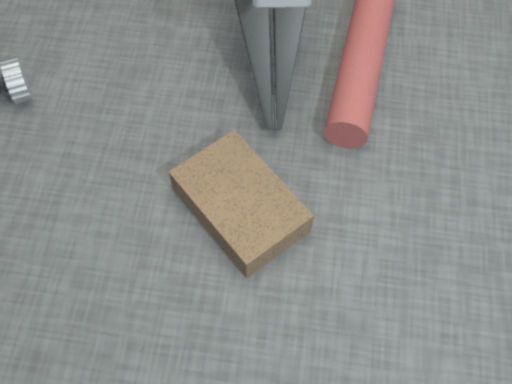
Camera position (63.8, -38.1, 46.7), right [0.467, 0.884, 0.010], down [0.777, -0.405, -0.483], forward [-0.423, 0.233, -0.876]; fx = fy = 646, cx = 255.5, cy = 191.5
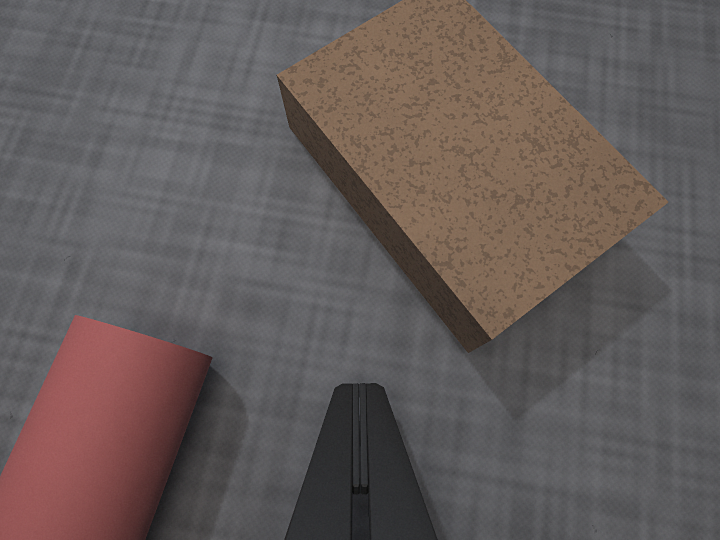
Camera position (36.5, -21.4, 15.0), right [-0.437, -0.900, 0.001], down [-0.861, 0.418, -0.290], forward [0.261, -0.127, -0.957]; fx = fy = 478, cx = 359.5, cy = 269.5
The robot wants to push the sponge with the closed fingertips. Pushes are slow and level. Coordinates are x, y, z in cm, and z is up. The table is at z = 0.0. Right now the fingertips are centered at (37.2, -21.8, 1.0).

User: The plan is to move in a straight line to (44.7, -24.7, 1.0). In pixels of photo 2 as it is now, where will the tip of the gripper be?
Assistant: (338, 138)

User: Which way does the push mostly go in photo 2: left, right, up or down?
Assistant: up

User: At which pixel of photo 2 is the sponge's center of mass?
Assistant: (454, 160)

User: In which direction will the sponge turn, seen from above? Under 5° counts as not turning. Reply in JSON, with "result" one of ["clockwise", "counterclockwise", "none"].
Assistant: {"result": "clockwise"}
